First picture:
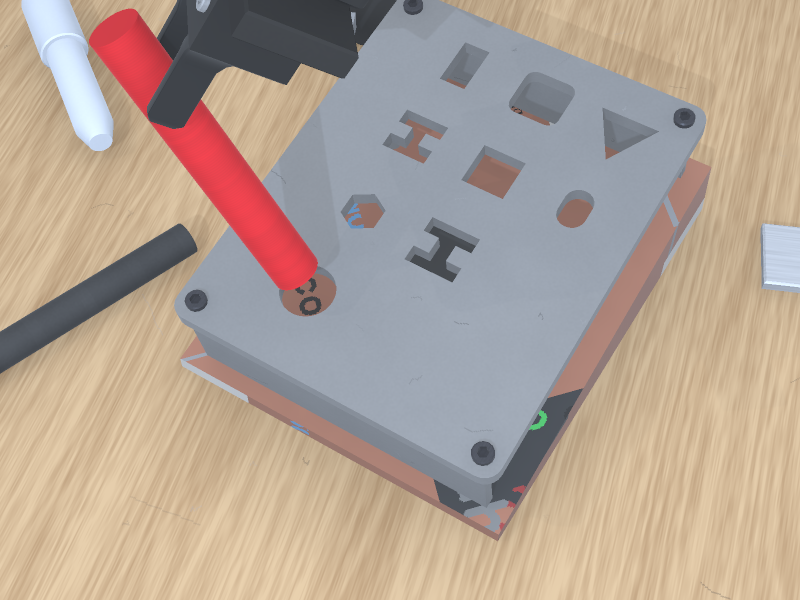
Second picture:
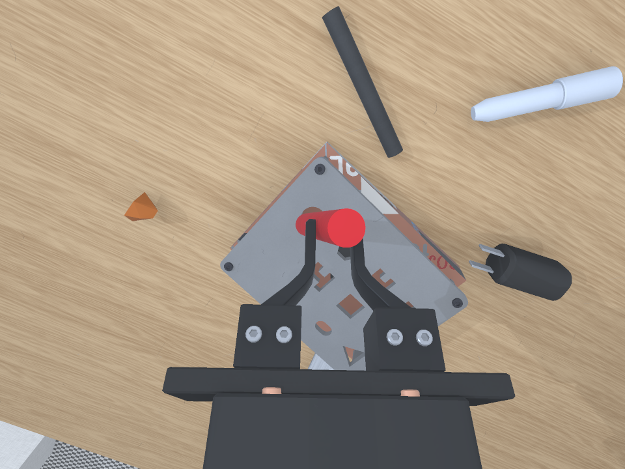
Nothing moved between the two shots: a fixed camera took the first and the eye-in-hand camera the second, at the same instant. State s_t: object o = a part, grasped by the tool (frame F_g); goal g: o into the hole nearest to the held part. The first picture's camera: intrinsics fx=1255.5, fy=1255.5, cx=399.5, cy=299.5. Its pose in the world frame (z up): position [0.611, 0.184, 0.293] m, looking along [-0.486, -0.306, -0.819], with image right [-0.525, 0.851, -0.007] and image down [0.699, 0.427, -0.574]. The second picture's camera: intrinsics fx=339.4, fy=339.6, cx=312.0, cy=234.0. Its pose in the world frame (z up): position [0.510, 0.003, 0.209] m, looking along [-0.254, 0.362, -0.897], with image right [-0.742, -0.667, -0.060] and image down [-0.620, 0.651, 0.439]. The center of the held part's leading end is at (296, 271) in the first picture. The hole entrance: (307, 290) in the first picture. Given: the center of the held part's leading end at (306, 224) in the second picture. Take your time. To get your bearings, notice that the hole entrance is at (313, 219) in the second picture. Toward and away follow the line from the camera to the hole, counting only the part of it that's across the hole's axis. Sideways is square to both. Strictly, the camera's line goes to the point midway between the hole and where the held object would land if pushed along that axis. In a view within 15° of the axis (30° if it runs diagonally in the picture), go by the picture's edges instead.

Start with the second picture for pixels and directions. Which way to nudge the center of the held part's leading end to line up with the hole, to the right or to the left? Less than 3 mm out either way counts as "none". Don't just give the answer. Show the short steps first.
Leading end at (306, 224), hole at (313, 219)
Gap along the axis ≈ 12.6 mm
Pushed straight in, it lands at (311, 217)
Its miss has a component of 2.8 px to the left
Scale that way ≈ 1.79 px/mm
Offset = 2.8 / 1.79 = 1.6 mm
Answer: none

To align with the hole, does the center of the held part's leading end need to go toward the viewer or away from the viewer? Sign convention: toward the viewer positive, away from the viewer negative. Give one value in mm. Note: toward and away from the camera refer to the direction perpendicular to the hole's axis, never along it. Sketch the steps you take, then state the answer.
The second picture: leading end at (306, 224), hole at (313, 219)
The first picture: leading end at (296, 271), hole at (307, 290)
Let g be the gap along the axis, d the offset away from the second picture's camera, and s the offset to the right in the second picture
s ≈ -1.6 mm
In the second picture it looks 4.0 mm out along the axis: 0.34 g + 0.94 d + 0.01 s = 4.0
In the first picture it looks 5.2 mm out along the axis: 0.49 g - 0.52 d + 0.7 s = 5.2
Solving: g = 12.6 mm, d = -0.3 mm
Answer: -0.3

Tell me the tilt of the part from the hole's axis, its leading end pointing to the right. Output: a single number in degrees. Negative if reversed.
-8

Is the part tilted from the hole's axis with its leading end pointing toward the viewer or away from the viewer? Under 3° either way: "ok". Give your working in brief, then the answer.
Leading end at (306, 224)
50 mm back along its center line: (327, 226)
If it were straight, that would be at (282, 264)
The difference has a component of 50.3 px toward the viewer
At about 2.37 px/mm, that's 50.3 / 2.37 = 21.2 mm
Its rear end leans asin(21.2 / 50) = 25° that way, so its leading end points away from the viewer
Answer: away
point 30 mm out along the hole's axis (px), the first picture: (287, 230)
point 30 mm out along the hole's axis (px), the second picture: (302, 238)
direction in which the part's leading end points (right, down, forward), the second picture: [-0.17, -0.04, 0.98]
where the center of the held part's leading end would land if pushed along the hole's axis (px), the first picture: (304, 295)
